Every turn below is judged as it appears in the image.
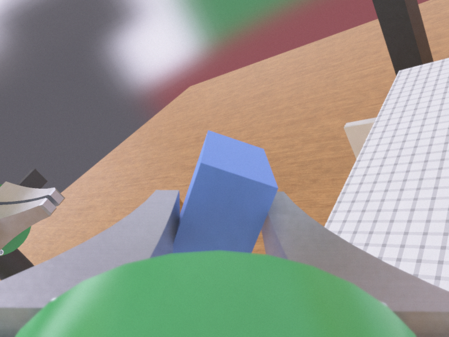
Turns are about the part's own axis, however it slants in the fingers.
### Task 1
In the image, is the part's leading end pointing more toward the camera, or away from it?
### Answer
Away
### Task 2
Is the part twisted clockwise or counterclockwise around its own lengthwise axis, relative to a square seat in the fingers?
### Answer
Clockwise
